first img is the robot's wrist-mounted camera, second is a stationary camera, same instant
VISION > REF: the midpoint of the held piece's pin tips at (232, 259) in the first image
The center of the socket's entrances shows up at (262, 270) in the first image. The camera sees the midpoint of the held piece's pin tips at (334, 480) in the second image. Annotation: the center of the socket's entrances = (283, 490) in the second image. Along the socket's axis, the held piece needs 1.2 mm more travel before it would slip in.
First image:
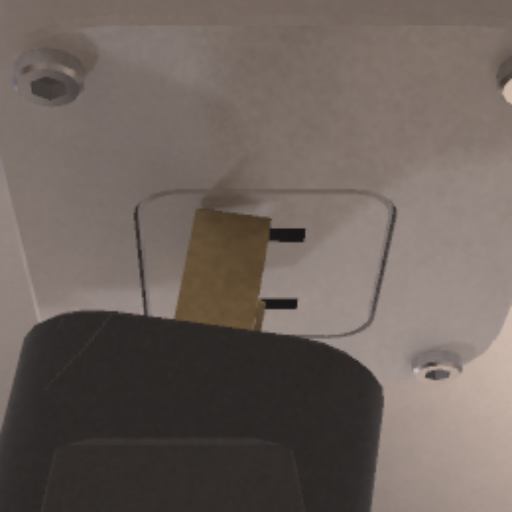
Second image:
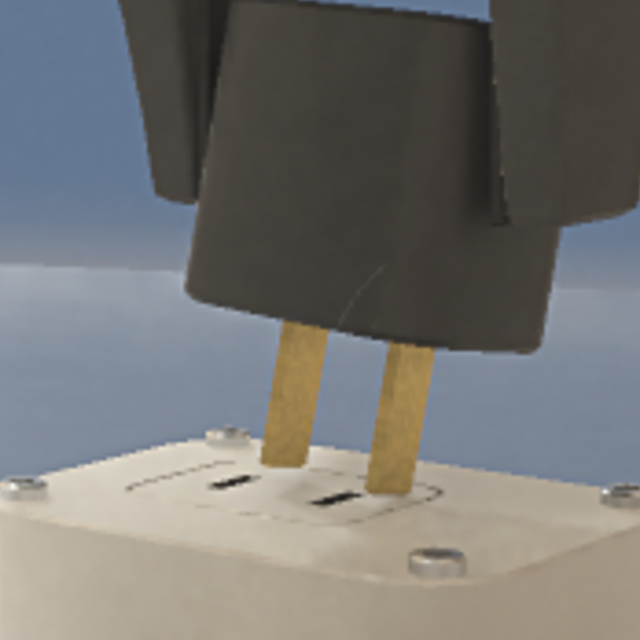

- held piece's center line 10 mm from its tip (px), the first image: (215, 357)
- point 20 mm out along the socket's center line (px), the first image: (264, 478)
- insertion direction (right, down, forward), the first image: [0.00, -0.93, 0.36]
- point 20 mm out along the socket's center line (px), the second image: (283, 295)
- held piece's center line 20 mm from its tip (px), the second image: (366, 285)
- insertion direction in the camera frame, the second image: [0.02, 0.99, 0.12]
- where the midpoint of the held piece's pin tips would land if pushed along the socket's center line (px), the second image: (334, 491)
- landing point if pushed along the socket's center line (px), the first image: (232, 247)
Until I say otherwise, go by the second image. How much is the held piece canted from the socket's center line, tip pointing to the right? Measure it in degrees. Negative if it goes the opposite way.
-9
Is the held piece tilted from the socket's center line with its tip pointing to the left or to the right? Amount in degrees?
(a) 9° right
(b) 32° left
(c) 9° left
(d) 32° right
c
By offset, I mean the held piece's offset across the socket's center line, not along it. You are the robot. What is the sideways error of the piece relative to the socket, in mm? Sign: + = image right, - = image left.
+5.0 mm
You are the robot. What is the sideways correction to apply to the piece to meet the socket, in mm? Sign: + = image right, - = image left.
-5.0 mm
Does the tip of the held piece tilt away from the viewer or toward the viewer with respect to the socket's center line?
toward
